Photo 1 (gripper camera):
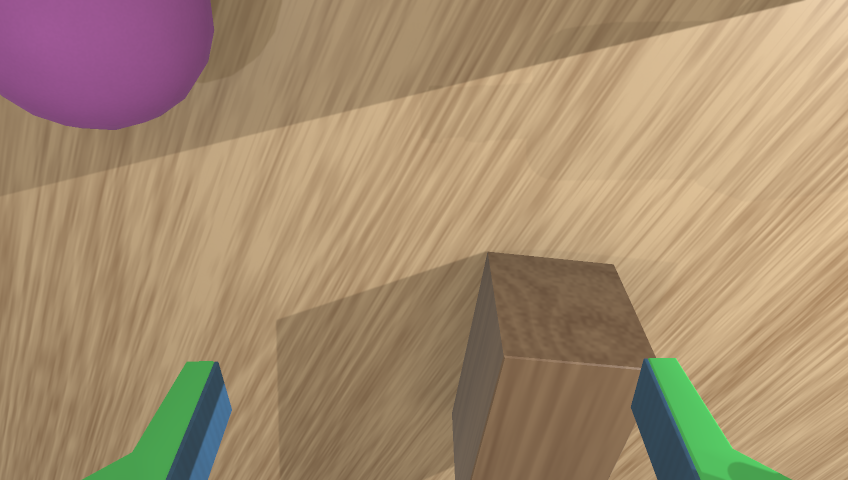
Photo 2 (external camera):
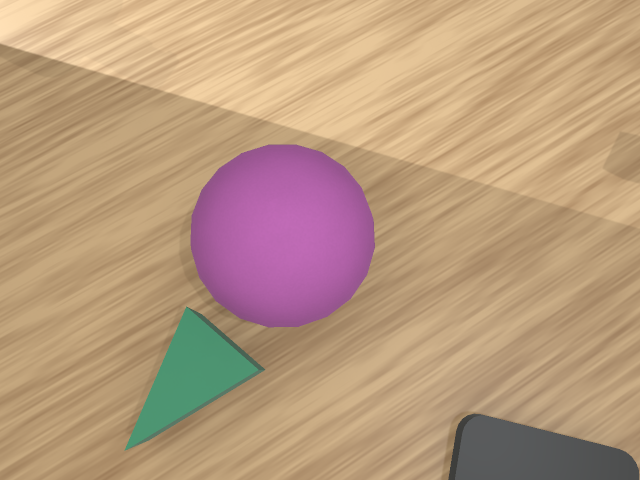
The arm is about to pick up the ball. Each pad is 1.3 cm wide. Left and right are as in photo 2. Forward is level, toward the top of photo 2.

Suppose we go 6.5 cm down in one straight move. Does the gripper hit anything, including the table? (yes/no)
no
